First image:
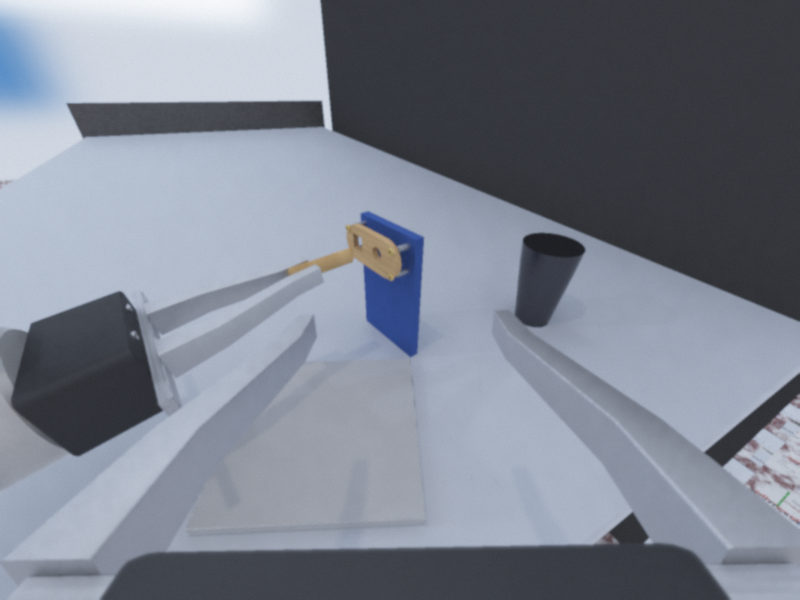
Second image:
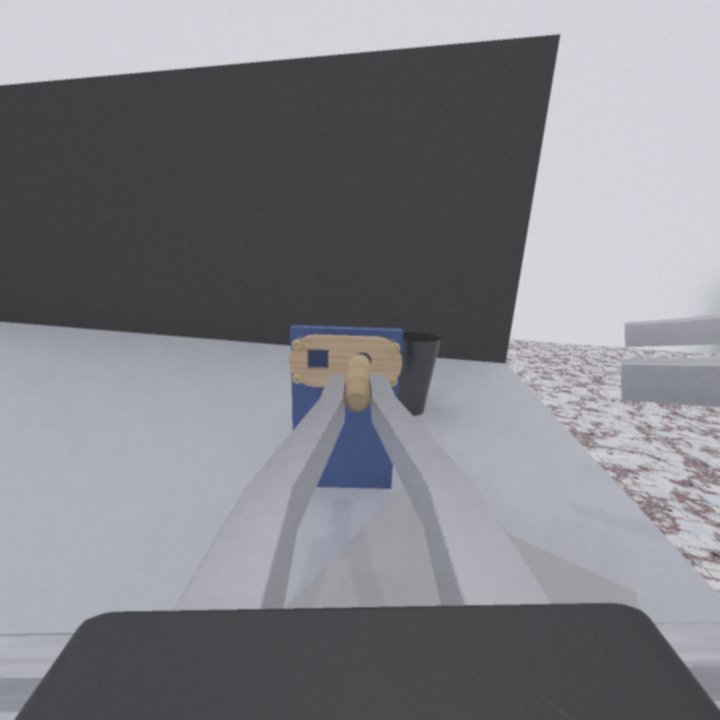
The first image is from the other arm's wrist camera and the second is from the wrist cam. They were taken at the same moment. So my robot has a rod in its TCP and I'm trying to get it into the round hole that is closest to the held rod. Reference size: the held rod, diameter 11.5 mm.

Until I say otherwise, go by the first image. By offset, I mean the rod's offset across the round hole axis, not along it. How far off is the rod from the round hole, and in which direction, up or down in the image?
5.6 mm up
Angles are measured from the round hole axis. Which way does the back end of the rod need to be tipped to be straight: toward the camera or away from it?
The back end needs to be tipped toward the camera.
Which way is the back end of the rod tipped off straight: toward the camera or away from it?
The back end is tipped away from the camera.
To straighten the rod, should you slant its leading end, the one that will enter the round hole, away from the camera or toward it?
away
